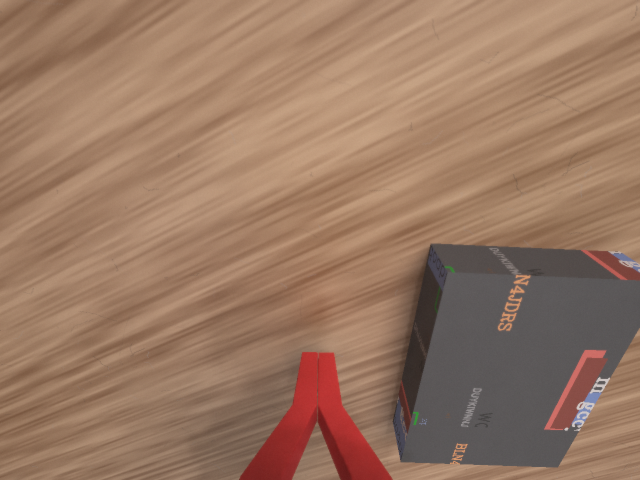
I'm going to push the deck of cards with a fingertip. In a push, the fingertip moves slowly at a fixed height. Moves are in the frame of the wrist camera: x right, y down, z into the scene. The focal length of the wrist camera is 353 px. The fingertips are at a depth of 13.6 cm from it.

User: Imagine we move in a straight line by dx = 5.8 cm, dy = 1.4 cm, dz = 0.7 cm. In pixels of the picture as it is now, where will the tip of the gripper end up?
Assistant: [462, 389]

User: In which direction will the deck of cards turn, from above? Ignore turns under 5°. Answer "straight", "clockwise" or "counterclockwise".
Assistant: counterclockwise
